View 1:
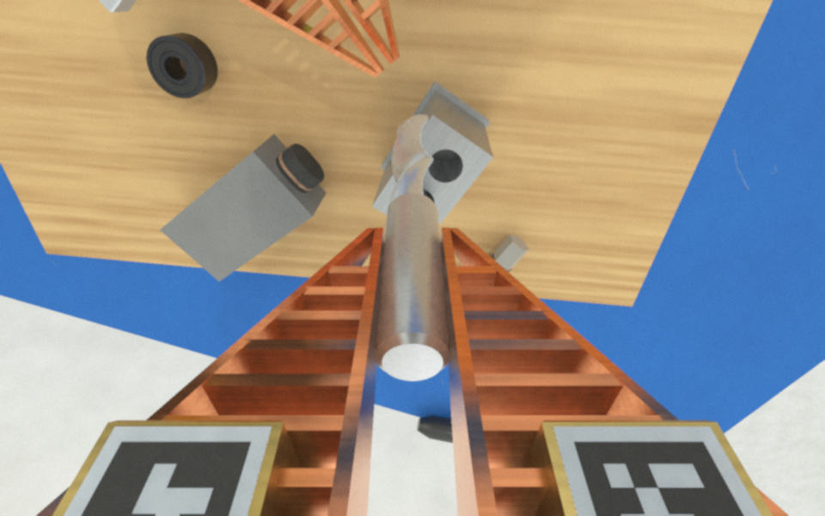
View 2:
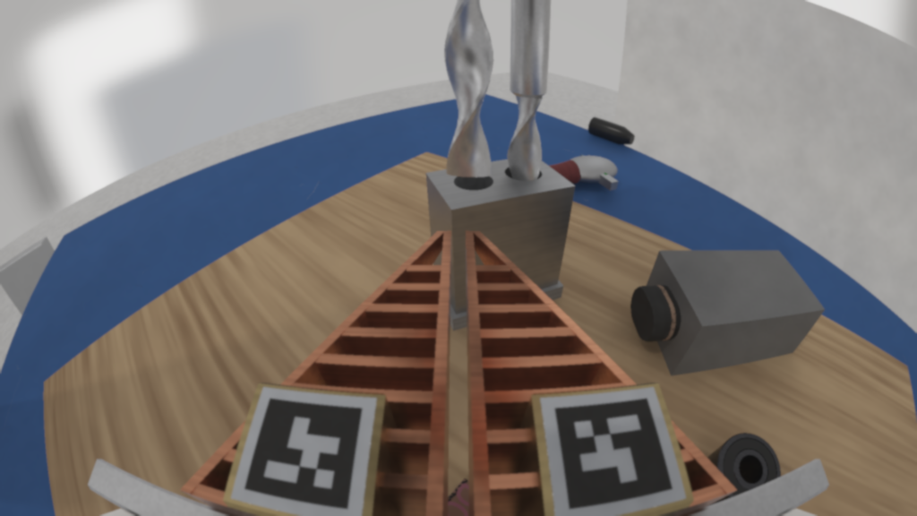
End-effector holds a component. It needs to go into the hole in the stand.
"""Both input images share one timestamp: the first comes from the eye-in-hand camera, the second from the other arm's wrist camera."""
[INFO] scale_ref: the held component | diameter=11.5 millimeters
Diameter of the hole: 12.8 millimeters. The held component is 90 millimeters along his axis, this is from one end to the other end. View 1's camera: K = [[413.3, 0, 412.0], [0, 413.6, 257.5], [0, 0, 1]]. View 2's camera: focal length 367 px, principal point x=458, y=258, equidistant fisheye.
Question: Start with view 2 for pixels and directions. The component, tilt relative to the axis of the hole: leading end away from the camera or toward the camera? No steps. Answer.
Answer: Toward
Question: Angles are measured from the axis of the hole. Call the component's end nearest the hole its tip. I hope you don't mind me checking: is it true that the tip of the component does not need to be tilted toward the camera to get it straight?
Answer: Yes
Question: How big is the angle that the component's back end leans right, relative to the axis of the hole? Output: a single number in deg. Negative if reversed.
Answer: 0.7
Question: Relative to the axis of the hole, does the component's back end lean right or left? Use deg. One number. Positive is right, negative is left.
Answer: 0.7
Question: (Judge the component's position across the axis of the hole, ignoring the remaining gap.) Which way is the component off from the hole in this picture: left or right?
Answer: left
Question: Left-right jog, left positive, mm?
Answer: -1.3 mm
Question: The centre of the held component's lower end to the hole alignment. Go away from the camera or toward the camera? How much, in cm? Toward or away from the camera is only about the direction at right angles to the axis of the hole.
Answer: 2.13 cm away
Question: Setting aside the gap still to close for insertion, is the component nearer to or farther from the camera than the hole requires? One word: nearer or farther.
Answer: nearer
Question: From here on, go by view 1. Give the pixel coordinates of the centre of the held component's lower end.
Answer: x=412, y=125
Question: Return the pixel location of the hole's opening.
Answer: x=445, y=166
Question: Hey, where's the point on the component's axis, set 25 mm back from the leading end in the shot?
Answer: x=412, y=161
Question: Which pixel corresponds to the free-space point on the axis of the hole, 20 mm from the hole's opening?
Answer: x=445, y=188
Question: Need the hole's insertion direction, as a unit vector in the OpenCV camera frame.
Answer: [0.07, -0.55, 0.83]
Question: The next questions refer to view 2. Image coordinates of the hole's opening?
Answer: x=473, y=181
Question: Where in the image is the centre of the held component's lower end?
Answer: x=468, y=173
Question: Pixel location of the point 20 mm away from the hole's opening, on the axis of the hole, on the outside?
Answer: x=473, y=121
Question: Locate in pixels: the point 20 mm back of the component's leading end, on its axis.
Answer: x=469, y=95
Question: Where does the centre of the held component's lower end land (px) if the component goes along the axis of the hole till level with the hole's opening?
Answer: x=469, y=216
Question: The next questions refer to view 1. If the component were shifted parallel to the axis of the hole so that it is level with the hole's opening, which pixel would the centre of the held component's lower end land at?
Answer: x=415, y=115
